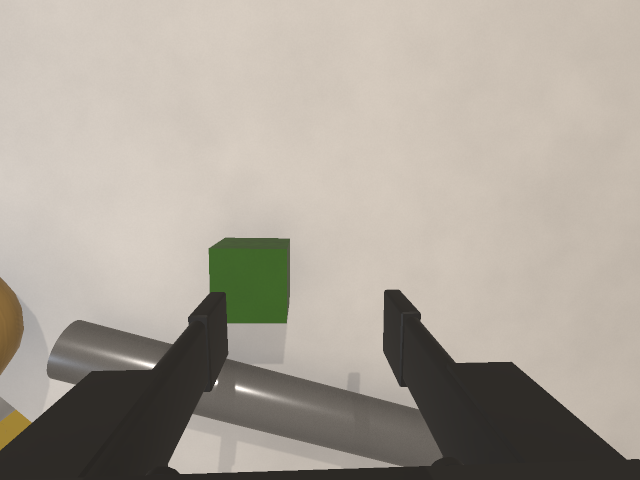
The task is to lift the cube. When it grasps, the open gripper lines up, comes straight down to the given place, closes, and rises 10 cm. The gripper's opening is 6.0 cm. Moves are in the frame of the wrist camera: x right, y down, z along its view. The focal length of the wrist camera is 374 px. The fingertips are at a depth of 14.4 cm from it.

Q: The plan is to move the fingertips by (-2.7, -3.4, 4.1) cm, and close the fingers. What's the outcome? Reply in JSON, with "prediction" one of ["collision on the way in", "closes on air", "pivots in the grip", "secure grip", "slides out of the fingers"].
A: {"prediction": "secure grip"}
